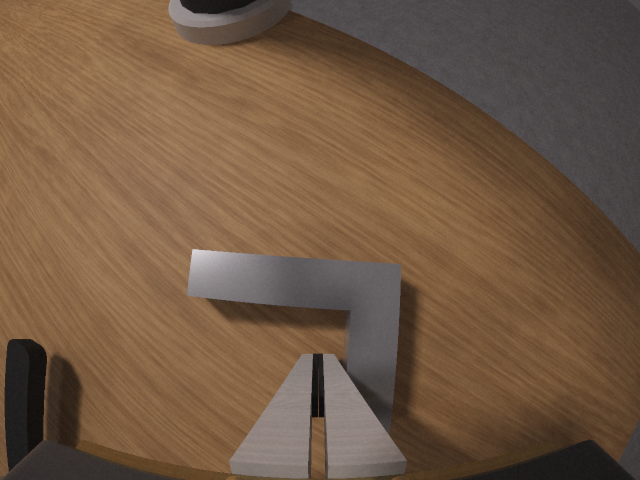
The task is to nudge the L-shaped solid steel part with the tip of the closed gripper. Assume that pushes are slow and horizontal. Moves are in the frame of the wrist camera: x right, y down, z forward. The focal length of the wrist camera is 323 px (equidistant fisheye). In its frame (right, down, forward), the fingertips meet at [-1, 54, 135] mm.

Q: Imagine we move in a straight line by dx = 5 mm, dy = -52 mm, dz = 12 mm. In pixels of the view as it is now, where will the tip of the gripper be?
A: [329, 243]

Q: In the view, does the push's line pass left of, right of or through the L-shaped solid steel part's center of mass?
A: Through it

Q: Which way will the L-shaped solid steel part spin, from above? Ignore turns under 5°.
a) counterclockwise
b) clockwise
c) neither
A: c
